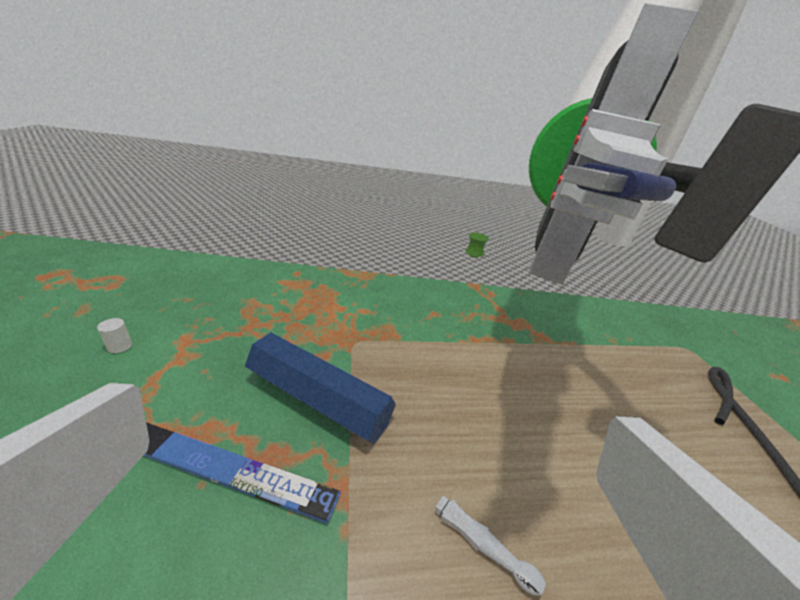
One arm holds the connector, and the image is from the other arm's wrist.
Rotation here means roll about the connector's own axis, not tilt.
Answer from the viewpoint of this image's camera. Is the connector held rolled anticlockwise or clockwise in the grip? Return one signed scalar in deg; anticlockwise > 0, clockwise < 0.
4

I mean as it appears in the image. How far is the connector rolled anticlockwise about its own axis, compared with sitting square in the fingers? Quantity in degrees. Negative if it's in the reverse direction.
4
